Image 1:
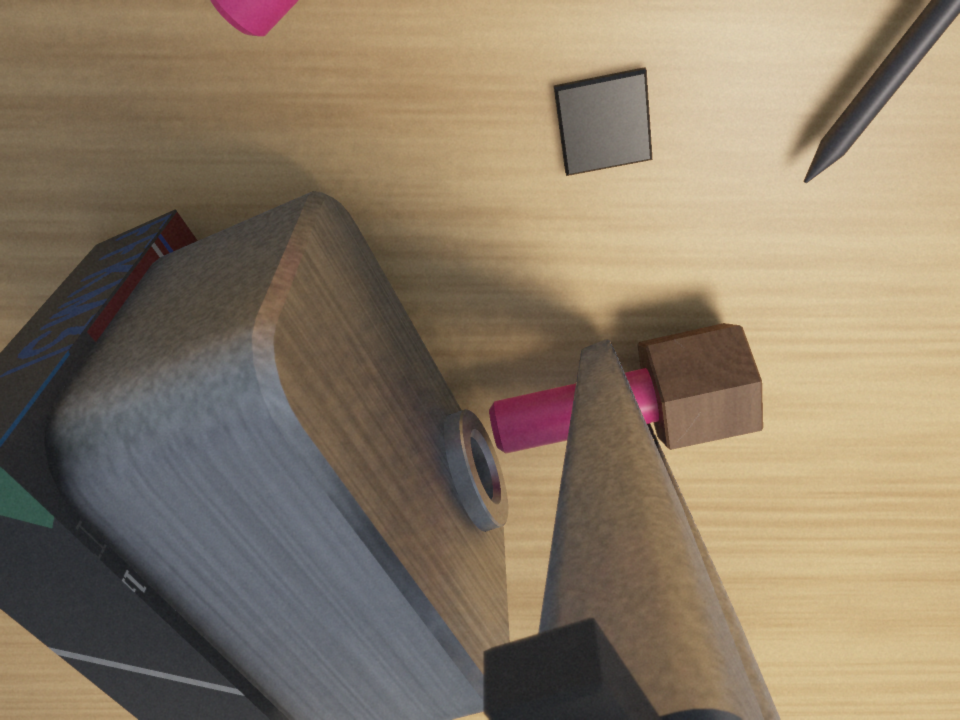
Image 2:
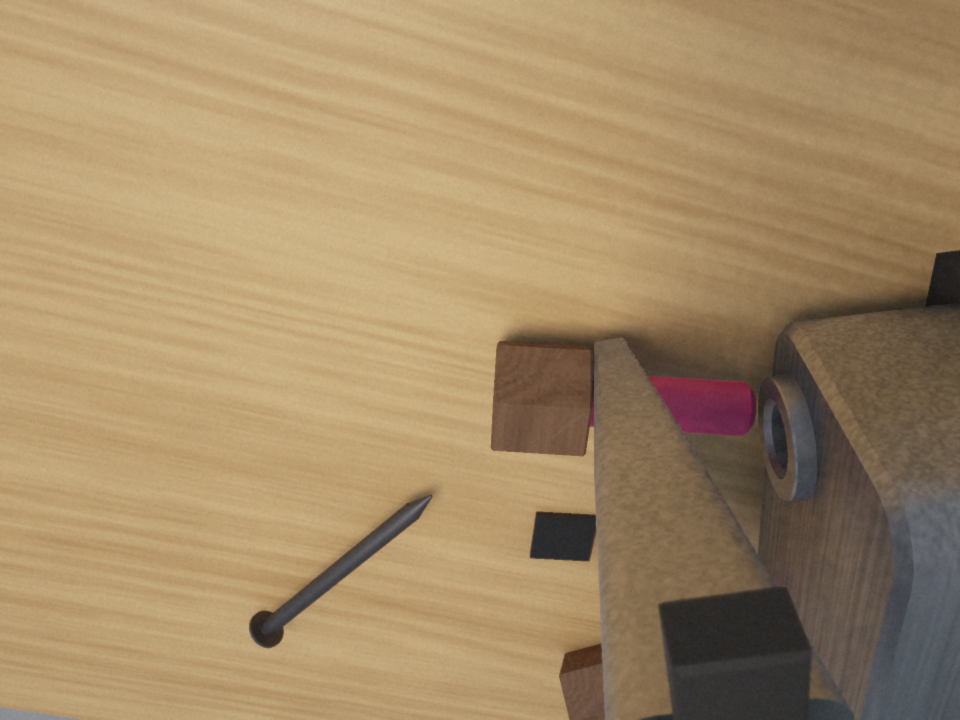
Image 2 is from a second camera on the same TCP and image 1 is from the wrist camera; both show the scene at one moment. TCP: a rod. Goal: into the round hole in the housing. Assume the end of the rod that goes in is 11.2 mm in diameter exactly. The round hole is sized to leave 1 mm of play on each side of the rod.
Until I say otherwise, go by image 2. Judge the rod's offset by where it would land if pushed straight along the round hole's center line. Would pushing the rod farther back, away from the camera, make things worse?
Yes

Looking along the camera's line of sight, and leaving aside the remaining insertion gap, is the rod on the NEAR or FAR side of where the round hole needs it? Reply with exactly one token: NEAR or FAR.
FAR
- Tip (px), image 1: [493, 428]
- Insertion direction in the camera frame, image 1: [-0.92, 0.33, 0.21]
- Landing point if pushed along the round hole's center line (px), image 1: [484, 431]
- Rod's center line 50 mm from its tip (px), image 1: [733, 377]
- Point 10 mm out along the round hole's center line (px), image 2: [722, 444]
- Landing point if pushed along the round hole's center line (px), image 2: [760, 408]

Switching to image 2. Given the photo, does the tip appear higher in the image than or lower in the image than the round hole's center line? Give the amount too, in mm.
Higher, 6.3 mm
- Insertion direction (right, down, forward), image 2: [0.99, -0.11, -0.10]
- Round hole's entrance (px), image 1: [486, 466]
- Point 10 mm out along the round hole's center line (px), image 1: [533, 451]

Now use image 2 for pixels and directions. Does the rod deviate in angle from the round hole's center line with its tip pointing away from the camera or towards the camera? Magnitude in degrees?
Away, 5°

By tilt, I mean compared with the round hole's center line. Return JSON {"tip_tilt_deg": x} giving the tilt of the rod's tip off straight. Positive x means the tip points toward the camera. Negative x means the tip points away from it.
{"tip_tilt_deg": -5}
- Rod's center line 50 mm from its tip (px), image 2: [505, 394]
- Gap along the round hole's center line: 2.1 mm
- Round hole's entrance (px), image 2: [774, 438]
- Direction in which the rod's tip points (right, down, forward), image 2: [1.00, 0.06, -0.03]
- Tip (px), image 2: [749, 409]
